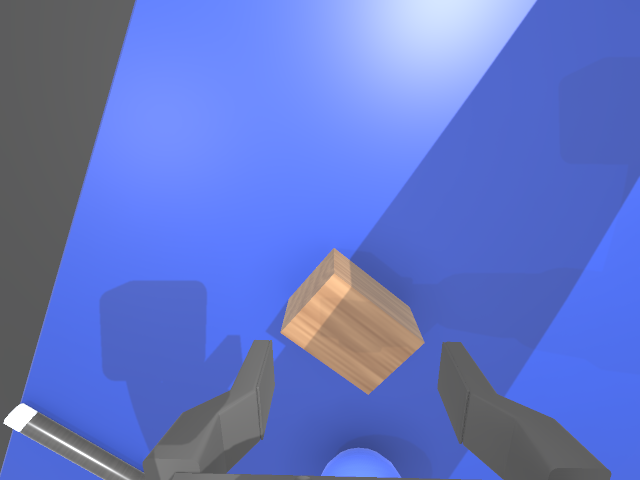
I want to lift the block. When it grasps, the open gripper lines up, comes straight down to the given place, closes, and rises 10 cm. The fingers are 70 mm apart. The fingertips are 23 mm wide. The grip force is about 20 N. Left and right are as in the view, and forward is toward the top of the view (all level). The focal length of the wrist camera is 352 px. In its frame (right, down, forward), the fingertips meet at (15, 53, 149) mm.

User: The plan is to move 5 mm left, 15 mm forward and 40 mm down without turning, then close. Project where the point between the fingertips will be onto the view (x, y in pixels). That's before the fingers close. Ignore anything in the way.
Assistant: (342, 290)

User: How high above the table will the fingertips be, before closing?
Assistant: 47 mm

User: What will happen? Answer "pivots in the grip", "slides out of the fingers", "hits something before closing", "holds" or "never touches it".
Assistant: never touches it
